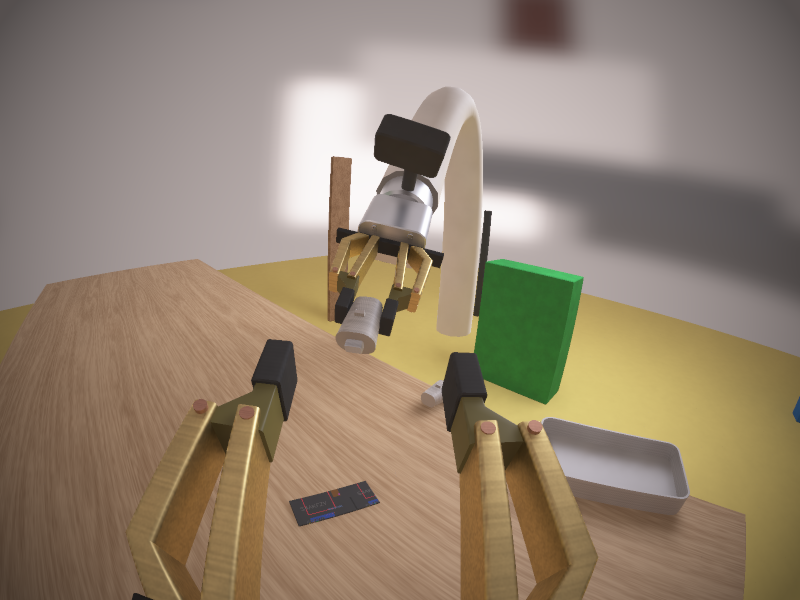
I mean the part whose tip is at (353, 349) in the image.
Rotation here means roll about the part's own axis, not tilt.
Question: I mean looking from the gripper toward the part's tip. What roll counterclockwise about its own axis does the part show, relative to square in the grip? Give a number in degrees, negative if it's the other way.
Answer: -11.6
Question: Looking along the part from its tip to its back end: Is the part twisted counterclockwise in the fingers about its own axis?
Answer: Yes
